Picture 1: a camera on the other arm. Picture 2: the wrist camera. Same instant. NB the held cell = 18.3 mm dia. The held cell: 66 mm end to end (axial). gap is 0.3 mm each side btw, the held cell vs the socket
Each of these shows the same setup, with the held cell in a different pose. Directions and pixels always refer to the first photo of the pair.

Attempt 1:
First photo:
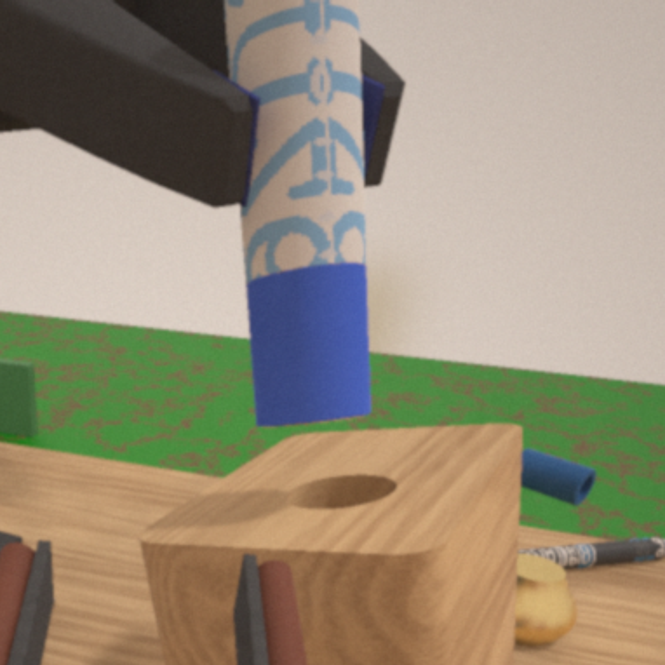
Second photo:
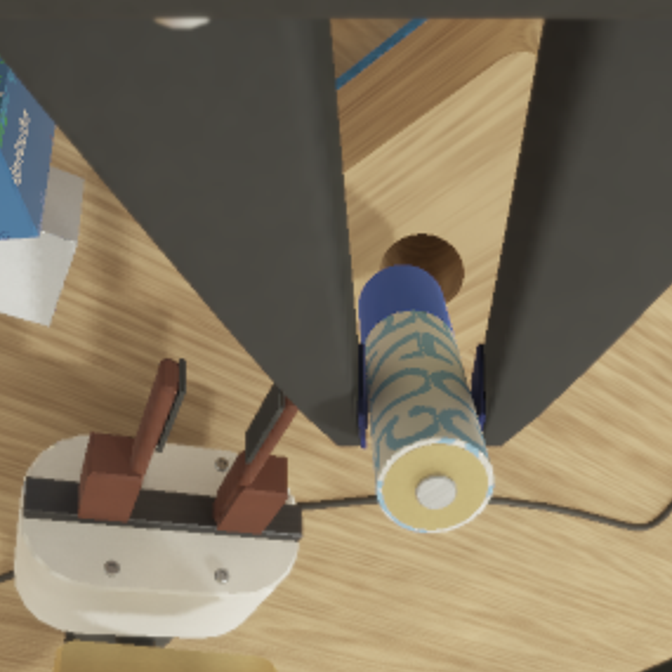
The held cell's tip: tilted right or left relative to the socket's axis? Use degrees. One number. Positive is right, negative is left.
-2
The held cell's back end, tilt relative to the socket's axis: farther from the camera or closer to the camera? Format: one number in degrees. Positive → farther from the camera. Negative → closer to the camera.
9

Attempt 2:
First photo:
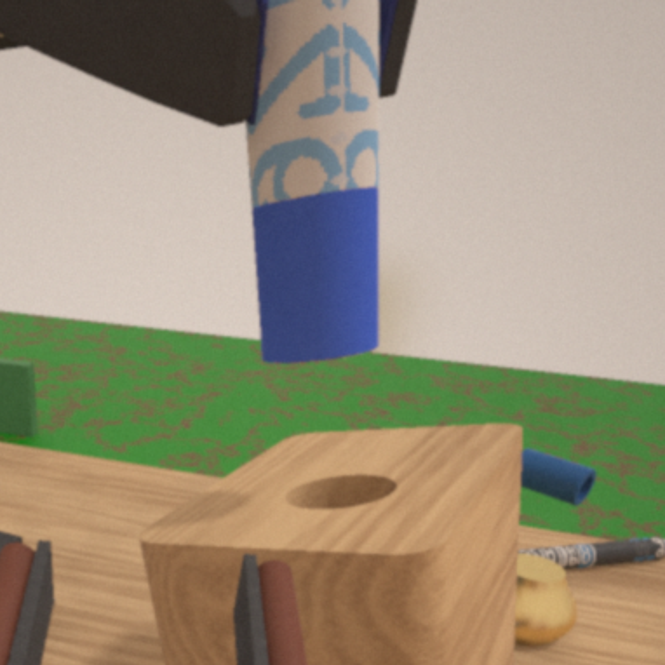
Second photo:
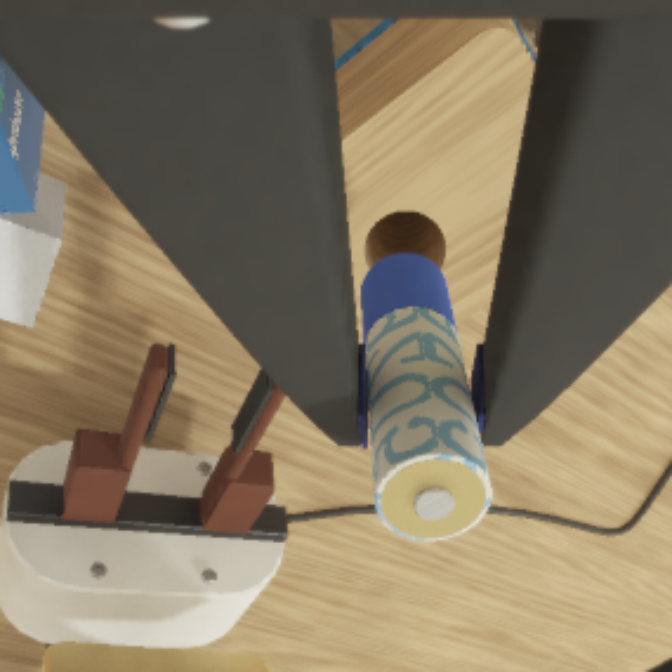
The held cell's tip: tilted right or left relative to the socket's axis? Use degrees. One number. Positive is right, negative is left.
-2

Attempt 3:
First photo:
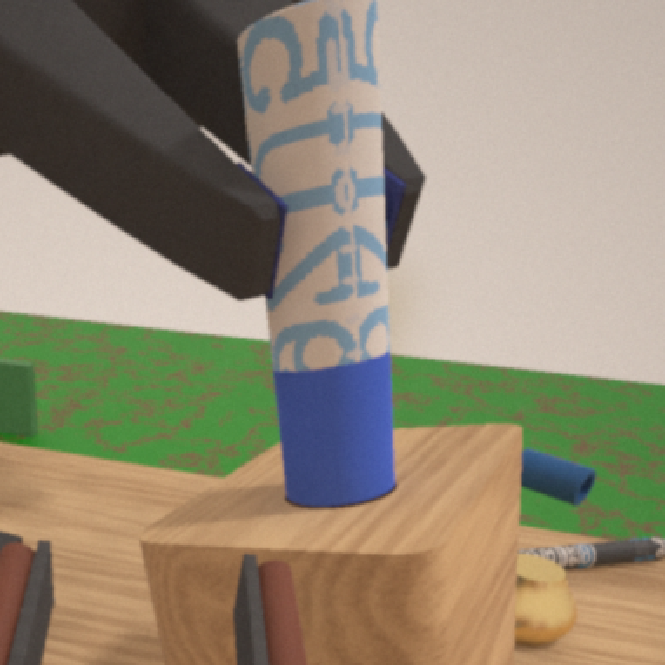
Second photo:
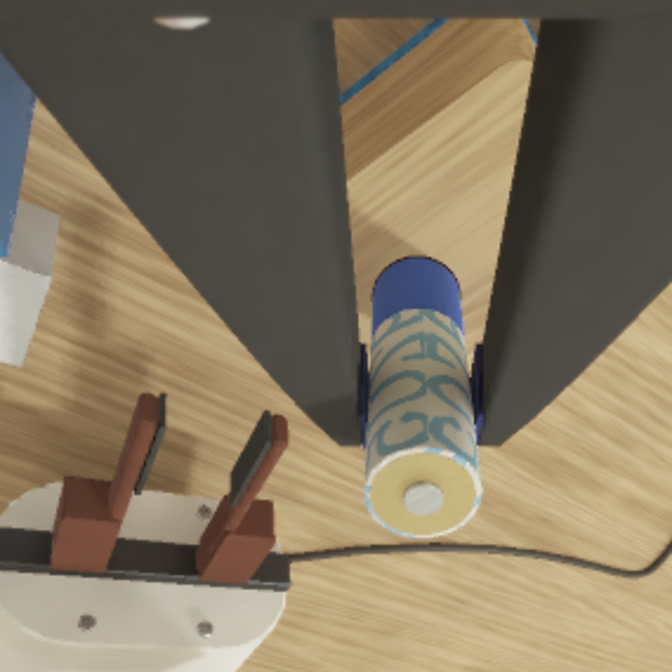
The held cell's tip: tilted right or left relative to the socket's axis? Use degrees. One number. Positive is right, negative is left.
0
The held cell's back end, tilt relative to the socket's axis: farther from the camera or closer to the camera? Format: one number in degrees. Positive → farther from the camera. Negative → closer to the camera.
0

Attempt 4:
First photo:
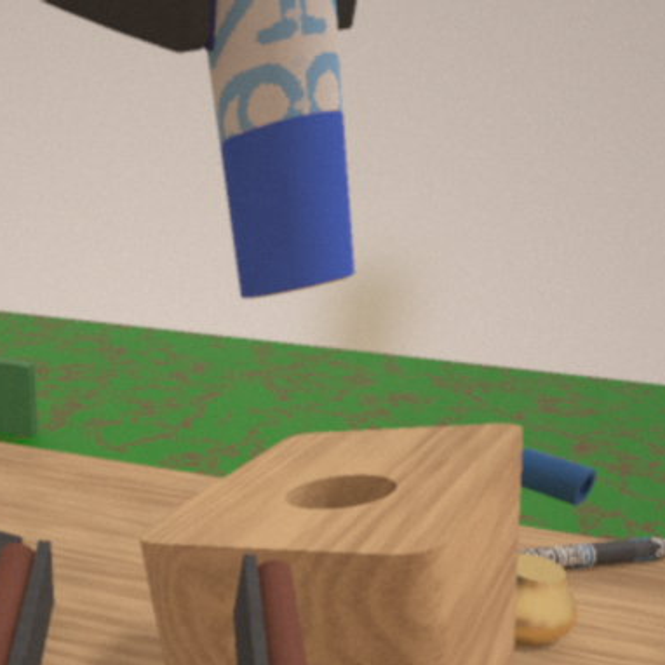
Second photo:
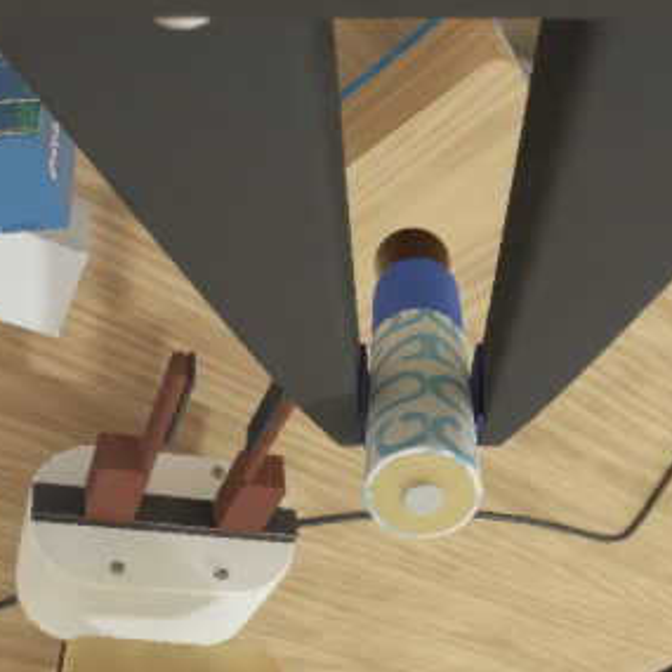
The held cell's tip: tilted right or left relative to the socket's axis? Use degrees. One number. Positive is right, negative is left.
1
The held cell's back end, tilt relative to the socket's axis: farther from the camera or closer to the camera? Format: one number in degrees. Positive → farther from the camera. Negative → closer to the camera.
-1

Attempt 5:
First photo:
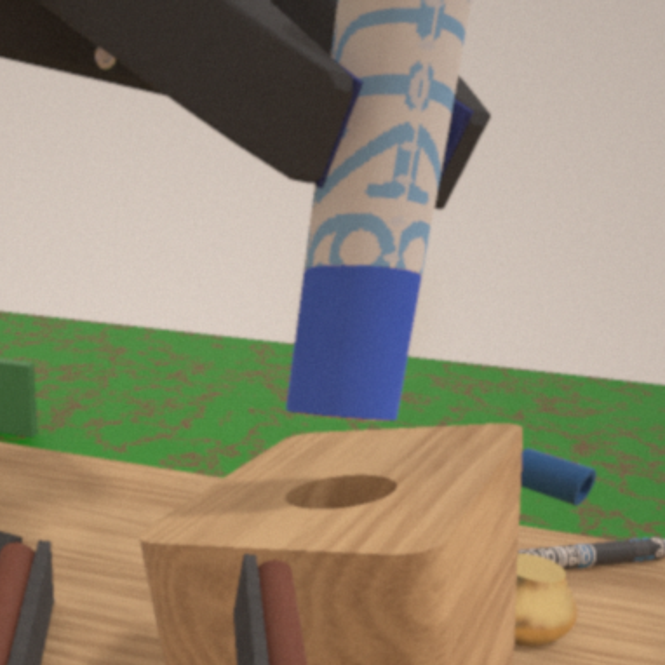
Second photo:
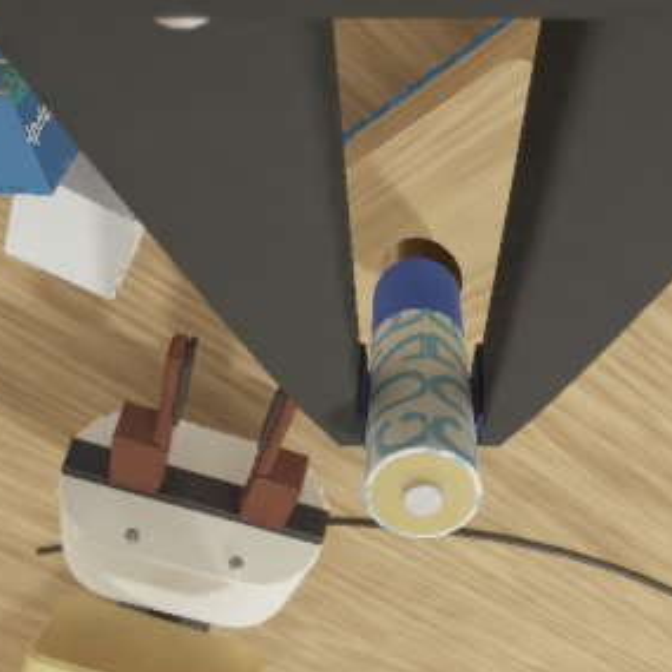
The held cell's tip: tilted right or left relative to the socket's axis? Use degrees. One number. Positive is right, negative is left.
-13
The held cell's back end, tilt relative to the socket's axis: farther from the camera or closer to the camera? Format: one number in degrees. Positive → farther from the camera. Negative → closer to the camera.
9
